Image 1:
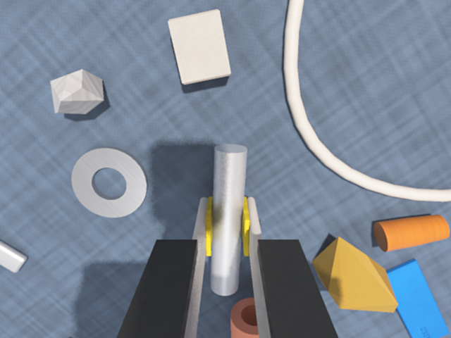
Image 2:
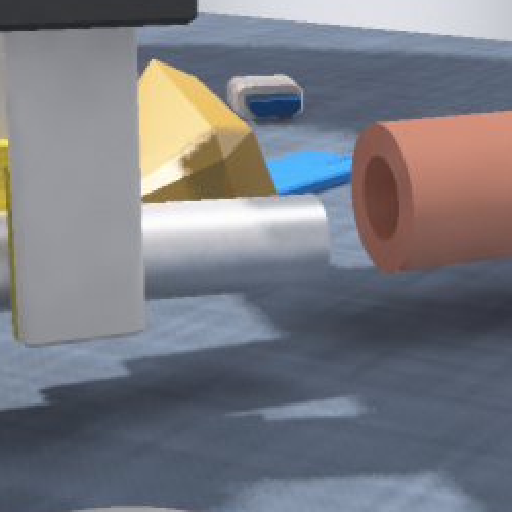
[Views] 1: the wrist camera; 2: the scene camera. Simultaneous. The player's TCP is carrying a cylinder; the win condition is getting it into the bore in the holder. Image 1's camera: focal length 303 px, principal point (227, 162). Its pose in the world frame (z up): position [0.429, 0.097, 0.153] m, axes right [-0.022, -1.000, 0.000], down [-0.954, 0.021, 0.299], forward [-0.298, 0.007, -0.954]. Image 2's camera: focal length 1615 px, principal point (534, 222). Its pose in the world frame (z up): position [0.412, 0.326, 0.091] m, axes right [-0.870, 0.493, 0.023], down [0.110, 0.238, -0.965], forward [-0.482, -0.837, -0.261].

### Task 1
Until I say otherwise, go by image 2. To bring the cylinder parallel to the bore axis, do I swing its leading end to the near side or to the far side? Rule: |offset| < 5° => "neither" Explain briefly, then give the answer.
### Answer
If it were straight, the cylinder would be seen about 69° from end-on
It's seen about 72° from end-on
Its back end leans 72 - 69 = 3° to the far side, so its leading end points to the near side
Answer: neither
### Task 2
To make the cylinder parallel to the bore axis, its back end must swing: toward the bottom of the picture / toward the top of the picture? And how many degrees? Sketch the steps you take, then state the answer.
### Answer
Leading end at (314, 239)
30 mm back along its center line: (118, 253)
If it were straight, that would be at (122, 263)
The difference has a component of 9.8 px toward the top of the picture
At about 6.85 px/mm, that's 9.8 / 6.85 = 1.4 mm
Its back end leans asin(1.4 / 30) = 3° that way, so its leading end points toward the bottom of the picture
Answer: down, 3°
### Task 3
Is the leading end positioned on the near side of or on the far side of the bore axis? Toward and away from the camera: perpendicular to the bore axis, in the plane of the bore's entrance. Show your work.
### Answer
Image 2: leading end at (314, 239), bore at (380, 198)
Image 1: leading end at (224, 285), bore at (254, 314)
Let g be the gap along the axis, d the offset away from image 2's camera, and s the offset downward in image 2
s ≈ 5.4 mm
In image 2 it looks 10.9 mm out along the axis: 0.92 g + 0.4 d = 10.9
In image 1 it looks -15.6 mm across the axis (right is positive): 0.93 d - 0.37 s = -15.6
Solving: g = 18.2 mm, d = -14.6 mm
Answer: near side
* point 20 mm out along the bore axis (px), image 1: (254, 283)
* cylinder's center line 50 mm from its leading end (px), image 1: (228, 198)
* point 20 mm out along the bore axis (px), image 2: (267, 210)
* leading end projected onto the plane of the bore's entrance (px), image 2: (421, 226)
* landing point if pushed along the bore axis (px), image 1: (225, 313)
